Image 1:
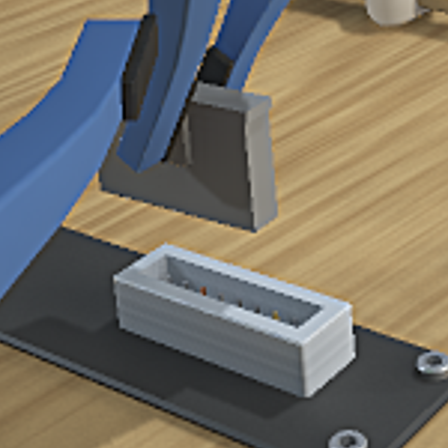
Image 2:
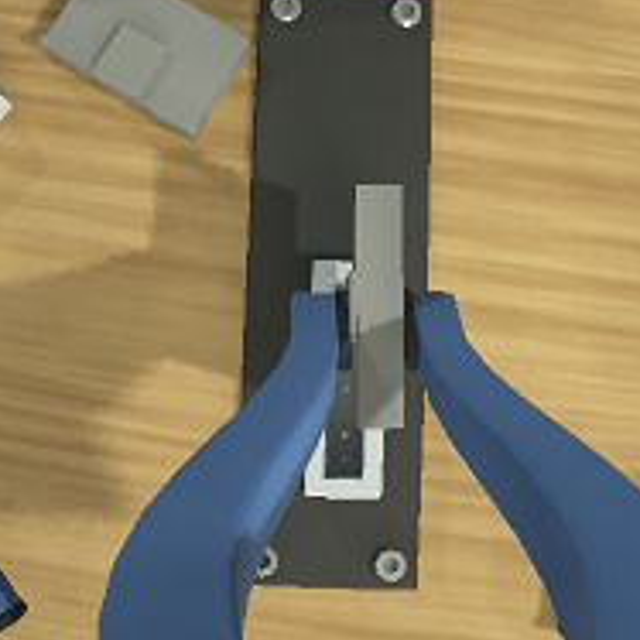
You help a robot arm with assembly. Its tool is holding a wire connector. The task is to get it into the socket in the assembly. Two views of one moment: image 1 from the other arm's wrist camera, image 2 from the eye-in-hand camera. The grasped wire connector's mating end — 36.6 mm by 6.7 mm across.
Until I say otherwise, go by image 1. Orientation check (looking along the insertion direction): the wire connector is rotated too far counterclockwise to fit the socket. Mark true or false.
True

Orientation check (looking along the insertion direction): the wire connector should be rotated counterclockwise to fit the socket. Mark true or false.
False

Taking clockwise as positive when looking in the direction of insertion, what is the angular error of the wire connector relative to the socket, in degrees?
-2°

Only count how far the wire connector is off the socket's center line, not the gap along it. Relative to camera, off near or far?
Far

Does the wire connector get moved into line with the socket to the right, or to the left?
right

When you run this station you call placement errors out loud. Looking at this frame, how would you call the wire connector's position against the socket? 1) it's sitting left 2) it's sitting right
1

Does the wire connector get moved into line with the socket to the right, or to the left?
right
